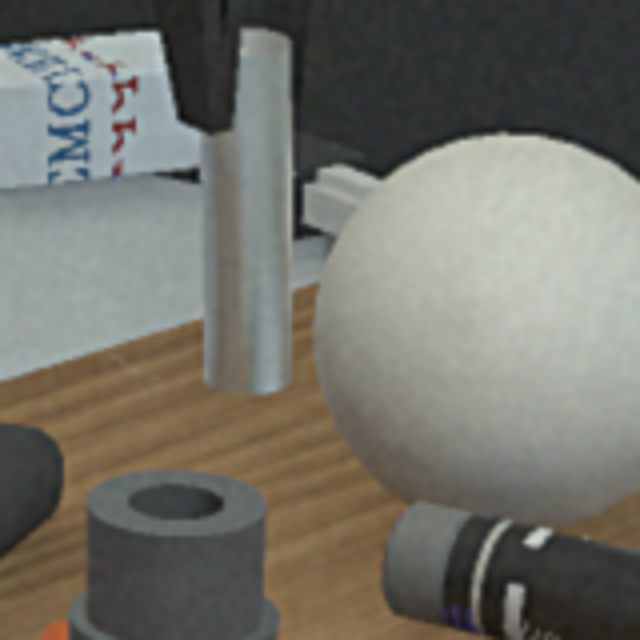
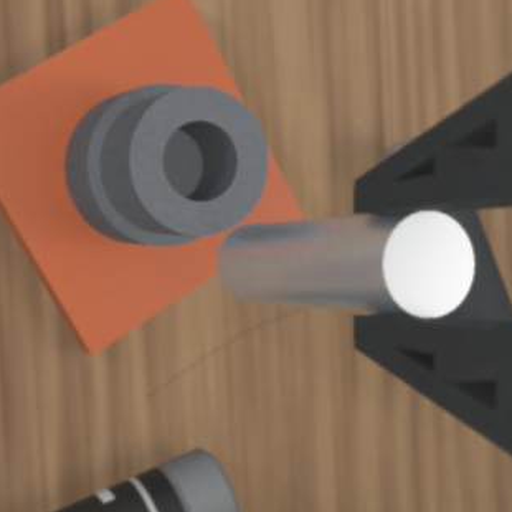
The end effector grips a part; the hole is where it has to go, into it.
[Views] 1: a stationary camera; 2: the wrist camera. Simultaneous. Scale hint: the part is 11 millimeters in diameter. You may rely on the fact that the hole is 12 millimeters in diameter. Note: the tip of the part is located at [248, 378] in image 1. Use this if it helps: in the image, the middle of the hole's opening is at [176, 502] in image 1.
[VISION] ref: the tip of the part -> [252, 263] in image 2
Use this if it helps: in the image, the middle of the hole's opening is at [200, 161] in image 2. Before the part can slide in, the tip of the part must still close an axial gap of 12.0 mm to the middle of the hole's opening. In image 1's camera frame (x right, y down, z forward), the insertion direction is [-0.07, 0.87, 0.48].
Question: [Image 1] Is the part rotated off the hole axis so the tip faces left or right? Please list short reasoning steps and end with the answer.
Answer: Tip at [248, 378]
30 mm back along its center line: [245, 144]
If it were straight, that would be at [254, 143]
The difference has a component of 8.9 px left
At about 8.27 px/mm, that's 8.9 / 8.27 = 1.1 mm
Its rear end leans asin(1.1 / 30) = 2° that way, so its tip points right
=> right
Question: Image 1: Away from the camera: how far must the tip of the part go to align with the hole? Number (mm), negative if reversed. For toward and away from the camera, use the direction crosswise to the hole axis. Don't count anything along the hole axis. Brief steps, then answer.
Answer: Image 1: tip at [248, 378], hole at [176, 502]
Image 2: tip at [252, 263], hole at [200, 161]
Let g be the gap along the axis, d the offset away from image 1's camera, and s the offset to the right in image 1
s ≈ 8.5 mm
In image 1 it looks 15.7 mm out along the axis: 0.93 g + 0.37 d = 15.7
In image 2 it looks 14.9 mm across the axis (down is positive): 0.77 d + 0.63 s = 14.9
Solving: g = 11.9 mm, d = 12.4 mm
=> -12.4
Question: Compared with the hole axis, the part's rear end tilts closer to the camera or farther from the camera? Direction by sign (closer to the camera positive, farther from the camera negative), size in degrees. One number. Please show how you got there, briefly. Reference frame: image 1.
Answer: Tip at [248, 378]
30 mm back along its center line: [245, 144]
If it were straight, that would be at [254, 143]
The difference has a component of 1.7 px closer to the camera
At about 2.43 px/mm, that's 1.7 / 2.43 = 0.7 mm
Its rear end leans asin(0.7 / 30) = 1° that way, so its tip points farther from the camera
=> 1
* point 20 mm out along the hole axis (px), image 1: [179, 347]
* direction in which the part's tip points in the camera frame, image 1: [-0.04, 0.86, 0.51]
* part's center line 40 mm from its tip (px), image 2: [415, 264]
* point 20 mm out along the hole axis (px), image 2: [257, 154]
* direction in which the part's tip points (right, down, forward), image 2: [-0.37, 0.00, 0.93]
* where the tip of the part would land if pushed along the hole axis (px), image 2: [218, 259]
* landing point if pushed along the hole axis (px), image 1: [245, 468]
